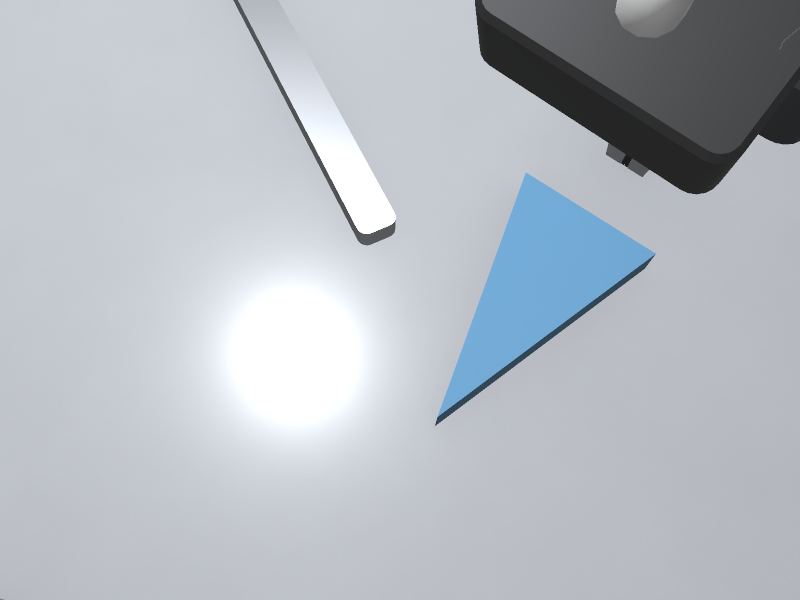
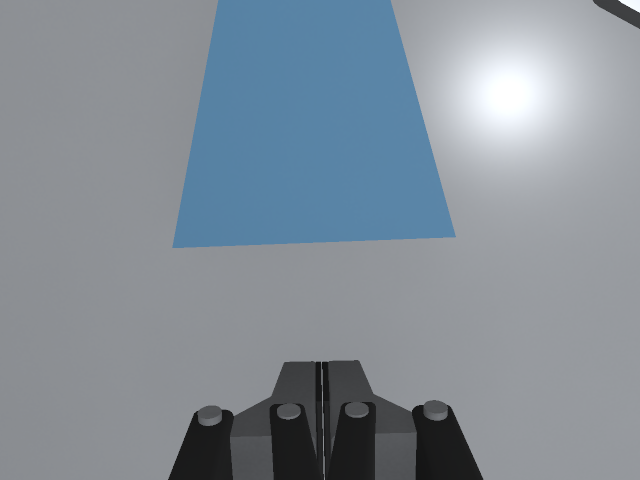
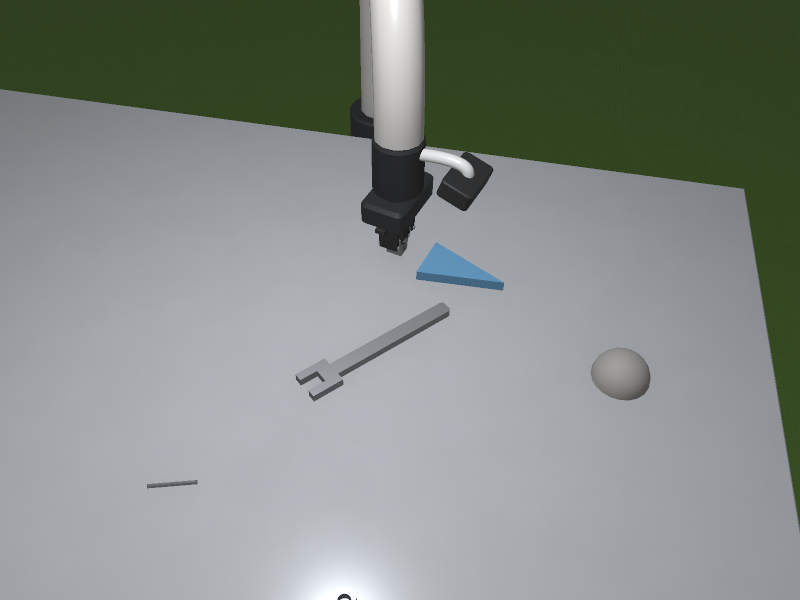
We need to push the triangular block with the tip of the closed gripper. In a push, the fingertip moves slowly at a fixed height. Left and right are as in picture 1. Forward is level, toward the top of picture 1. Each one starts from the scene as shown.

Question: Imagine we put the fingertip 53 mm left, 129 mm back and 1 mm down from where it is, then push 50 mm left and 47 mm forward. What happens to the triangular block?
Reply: It slides, and turns clockwise by about 40° (seen from above).

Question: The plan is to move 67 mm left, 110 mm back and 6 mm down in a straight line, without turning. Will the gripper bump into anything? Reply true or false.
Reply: true

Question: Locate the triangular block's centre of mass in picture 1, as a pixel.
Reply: [539, 282]
